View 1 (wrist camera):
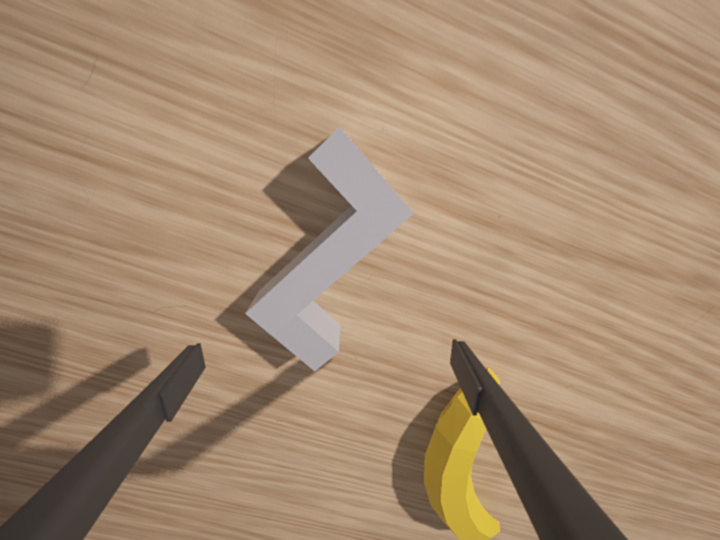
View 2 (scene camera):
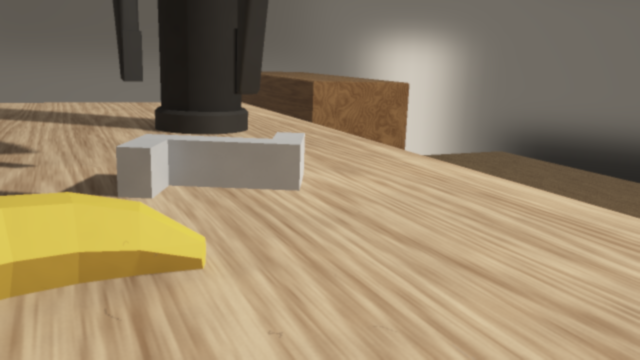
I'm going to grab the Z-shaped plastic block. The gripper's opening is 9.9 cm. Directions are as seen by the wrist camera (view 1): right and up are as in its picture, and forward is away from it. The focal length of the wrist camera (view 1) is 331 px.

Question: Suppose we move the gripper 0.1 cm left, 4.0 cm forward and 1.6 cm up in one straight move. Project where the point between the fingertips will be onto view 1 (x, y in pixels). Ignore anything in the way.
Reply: (333, 303)

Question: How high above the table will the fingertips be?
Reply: 1.2 cm

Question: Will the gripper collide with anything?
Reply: No.
